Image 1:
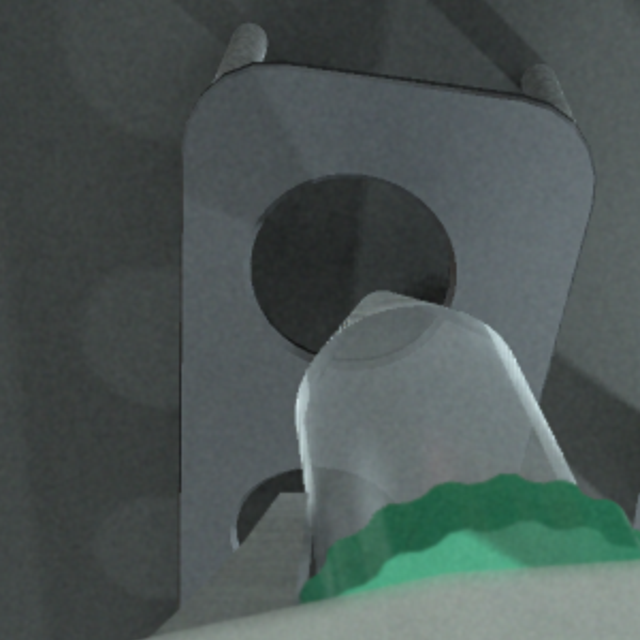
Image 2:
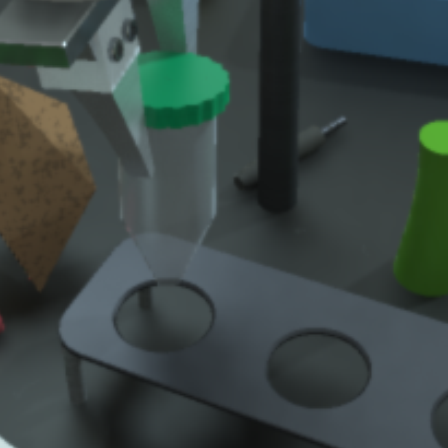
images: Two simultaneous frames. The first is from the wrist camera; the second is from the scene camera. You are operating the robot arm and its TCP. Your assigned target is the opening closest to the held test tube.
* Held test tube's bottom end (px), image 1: (380, 313)
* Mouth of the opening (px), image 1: (349, 278)
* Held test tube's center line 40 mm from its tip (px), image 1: (439, 504)
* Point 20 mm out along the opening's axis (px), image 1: (345, 354)
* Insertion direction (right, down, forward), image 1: [0.00, -0.63, 0.77]
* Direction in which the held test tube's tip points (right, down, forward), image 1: [-0.15, -0.61, 0.78]
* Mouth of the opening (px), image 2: (163, 314)
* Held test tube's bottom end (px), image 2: (168, 280)
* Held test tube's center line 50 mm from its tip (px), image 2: (166, 122)
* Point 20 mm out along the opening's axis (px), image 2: (160, 262)
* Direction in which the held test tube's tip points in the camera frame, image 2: [-0.01, 0.84, 0.54]
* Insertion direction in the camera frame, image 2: [0.02, 0.76, 0.65]
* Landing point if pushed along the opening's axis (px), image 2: (169, 304)
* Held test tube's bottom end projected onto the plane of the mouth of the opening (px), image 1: (380, 280)

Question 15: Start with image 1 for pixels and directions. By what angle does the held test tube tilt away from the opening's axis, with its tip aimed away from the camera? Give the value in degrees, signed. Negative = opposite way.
1

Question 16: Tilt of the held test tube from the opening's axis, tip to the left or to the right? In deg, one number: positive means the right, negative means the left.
-8

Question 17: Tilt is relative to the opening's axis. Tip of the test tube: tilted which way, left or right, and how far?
8° to the left
